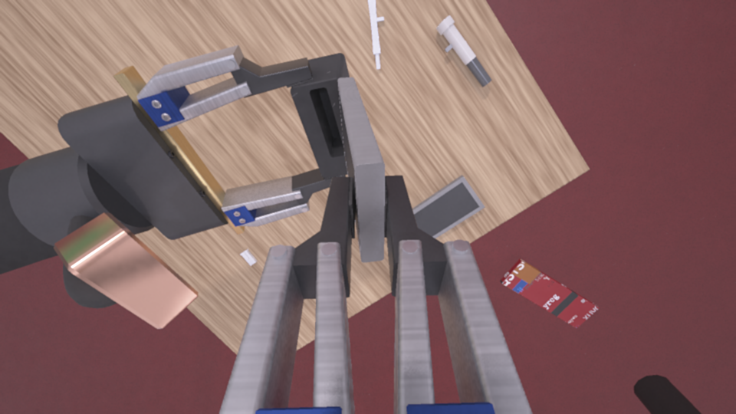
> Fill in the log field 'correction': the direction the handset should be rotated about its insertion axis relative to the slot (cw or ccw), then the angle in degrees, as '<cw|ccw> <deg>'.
ccw 10

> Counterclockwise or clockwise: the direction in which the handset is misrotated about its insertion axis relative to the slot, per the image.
clockwise

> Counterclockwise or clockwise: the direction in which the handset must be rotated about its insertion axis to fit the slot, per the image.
counterclockwise

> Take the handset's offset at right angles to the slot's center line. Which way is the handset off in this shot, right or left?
It's off to the right.

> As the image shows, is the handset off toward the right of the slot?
Yes

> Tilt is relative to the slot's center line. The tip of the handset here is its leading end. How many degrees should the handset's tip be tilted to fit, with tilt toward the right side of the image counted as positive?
6°

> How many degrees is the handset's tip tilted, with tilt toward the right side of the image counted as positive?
-6°

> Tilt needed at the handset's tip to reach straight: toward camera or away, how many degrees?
Toward, 6°

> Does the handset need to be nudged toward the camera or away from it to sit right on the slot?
Away from it

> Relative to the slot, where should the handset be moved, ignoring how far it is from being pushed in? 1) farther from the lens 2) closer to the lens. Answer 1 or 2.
1

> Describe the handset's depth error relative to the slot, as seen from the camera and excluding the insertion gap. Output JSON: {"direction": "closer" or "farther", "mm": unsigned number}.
{"direction": "closer", "mm": 9.4}
